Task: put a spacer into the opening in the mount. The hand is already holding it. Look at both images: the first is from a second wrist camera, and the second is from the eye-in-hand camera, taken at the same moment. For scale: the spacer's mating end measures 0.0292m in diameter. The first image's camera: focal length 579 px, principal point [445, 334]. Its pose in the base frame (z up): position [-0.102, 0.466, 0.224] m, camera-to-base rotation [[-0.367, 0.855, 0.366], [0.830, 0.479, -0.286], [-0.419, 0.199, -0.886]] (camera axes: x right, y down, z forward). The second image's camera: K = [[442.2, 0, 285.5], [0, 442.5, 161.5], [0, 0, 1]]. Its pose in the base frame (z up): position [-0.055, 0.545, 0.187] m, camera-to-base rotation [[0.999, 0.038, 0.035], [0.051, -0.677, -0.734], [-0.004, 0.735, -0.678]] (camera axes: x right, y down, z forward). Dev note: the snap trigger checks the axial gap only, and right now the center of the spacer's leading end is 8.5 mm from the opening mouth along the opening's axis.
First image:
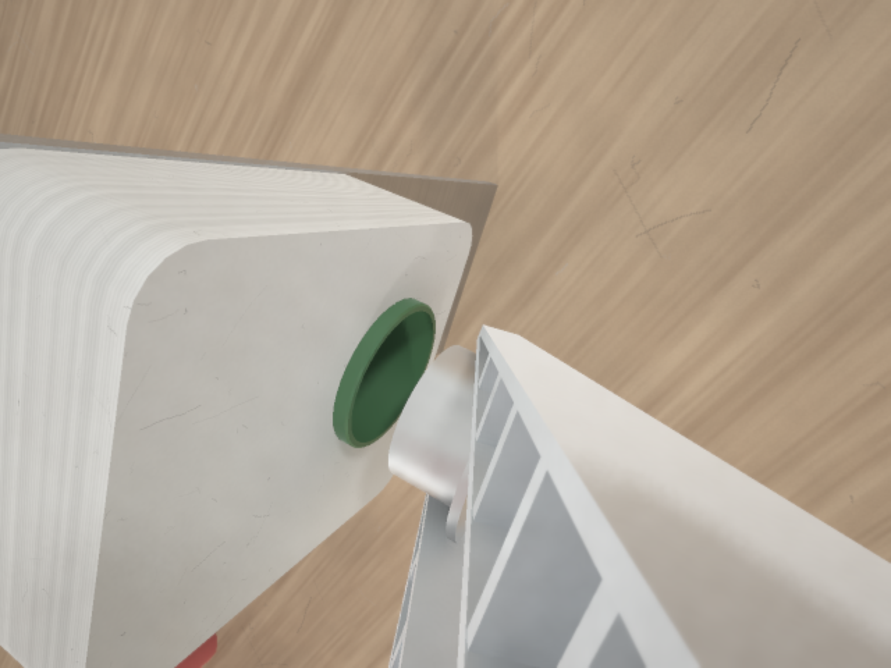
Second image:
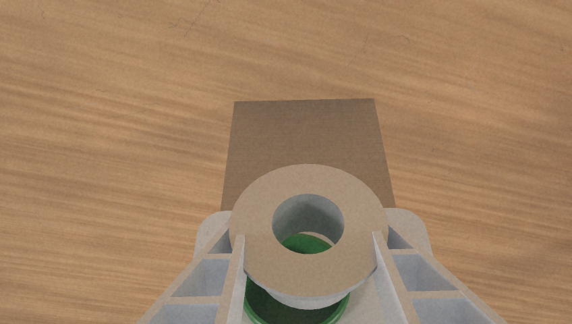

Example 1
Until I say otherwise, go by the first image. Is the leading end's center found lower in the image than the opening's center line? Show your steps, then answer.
Leading end at [428, 409], opening at [395, 377]
Gap along the axis ≈ 8.5 mm
Pushed straight in, it lands at [394, 391]
Its miss has a component of 13.1 px down in the image
Scale that way ≈ 4.86 px/mm
Offset = 13.1 / 4.86 = 2.7 mm
Answer: Yes
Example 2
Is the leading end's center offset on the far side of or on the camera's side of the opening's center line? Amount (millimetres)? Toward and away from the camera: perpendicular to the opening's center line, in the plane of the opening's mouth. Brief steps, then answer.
The first image: leading end at [428, 409], opening at [395, 377]
The second image: leading end at [307, 259], opening at [294, 279]
Let g be the gap along the axis, d the offset away from the first image's camera, and s the offset downward in the first image
s ≈ 2.7 mm
In the first image it looks 9.1 mm out along the axis: 0.93 g + 0.36 d = 9.1
In the second image it looks 5.3 mm out along the axis: 0.47 g + 0.77 d - 0.44 s = 5.3
Solving: g = 8.5 mm, d = 3.2 mm
Answer: Far side, 3.2 mm
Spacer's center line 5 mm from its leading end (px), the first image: [449, 420]
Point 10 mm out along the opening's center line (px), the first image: [437, 399]
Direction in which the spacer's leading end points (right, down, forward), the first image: [-0.86, -0.41, 0.32]
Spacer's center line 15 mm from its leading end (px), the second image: [307, 228]
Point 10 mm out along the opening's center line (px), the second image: [293, 261]
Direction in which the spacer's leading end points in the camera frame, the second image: [0.03, 0.68, 0.73]
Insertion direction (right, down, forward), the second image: [0.03, 0.68, 0.73]
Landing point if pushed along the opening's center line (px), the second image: [307, 274]
